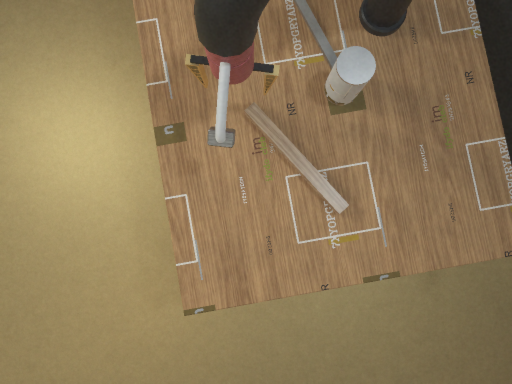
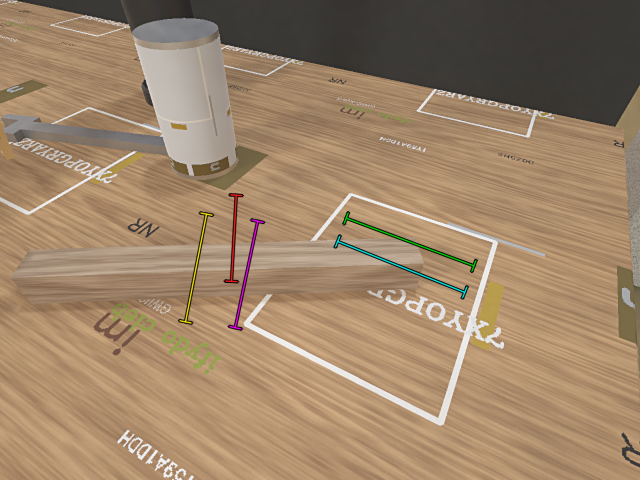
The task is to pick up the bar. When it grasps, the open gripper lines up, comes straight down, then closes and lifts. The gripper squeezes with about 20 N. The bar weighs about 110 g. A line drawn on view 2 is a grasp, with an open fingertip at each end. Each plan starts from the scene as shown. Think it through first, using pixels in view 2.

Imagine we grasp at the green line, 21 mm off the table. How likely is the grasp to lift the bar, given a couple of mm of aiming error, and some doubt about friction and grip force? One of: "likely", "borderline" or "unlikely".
Open fingertips: (346, 218) and (473, 265)
Way in: clear.
The fingers overlap it by 6 mm from their tips.
They meet a corner or a slope.
That's too steep for friction to hold.
Answer: unlikely

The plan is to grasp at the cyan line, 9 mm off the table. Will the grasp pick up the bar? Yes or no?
Open fingertips: (337, 241) and (464, 292)
Way in: clear.
The fingers overlap it by 18 mm from their tips.
They meet a corner or a slope.
That's too steep for friction to hold.
Answer: No

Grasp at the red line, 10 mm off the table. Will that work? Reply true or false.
Open fingertips: (236, 195) and (231, 281)
Way in: a finger hits the bar at (217, 270).
Answer: false
